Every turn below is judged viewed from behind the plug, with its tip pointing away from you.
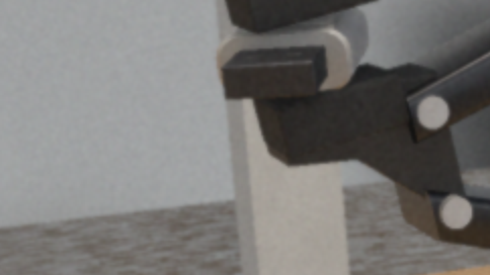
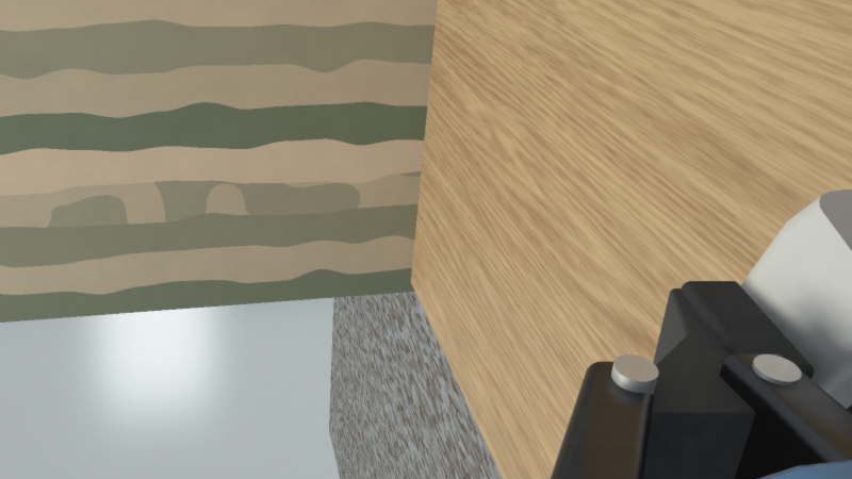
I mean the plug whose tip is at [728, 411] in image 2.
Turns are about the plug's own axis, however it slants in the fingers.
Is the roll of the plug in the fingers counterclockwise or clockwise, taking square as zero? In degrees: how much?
counterclockwise, 8.7°
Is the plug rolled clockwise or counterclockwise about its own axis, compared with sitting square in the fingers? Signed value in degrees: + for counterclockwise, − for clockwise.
8.7
